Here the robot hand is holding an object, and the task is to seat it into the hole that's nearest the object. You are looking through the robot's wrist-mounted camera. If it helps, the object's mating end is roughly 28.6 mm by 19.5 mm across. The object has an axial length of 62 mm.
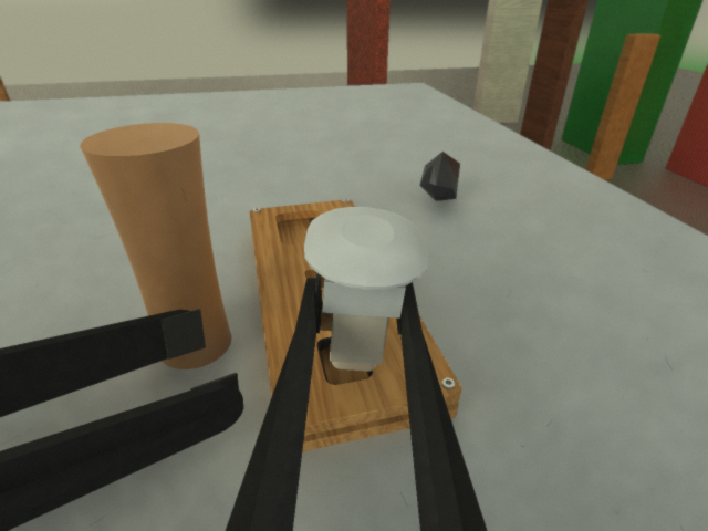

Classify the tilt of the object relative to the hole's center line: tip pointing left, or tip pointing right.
left

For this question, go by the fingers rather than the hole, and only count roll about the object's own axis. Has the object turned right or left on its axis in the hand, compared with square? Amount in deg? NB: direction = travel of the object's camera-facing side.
0 degrees

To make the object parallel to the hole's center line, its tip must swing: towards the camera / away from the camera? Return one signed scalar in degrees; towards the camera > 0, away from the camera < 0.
1

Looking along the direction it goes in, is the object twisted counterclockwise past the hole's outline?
No.

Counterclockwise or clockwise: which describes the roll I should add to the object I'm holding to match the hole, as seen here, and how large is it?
Counterclockwise, 15°.

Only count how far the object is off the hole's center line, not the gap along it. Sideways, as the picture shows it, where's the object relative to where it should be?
Too far right

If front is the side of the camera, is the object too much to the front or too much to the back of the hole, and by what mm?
Too much to the front, 1.4 mm.

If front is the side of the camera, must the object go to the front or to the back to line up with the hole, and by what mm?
To the back, 1.4 mm.
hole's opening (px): [343, 357]
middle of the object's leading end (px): [354, 347]
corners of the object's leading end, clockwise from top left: [335, 326], [373, 328], [375, 371], [332, 368]
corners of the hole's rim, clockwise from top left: [317, 340], [356, 334], [372, 376], [329, 384]
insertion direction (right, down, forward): [0.00, 0.84, 0.55]
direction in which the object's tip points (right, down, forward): [-0.08, 0.82, 0.56]
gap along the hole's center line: 7.6 mm
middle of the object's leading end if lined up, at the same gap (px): [343, 345]
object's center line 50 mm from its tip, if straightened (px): [354, 254]
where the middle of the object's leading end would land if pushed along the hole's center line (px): [354, 359]
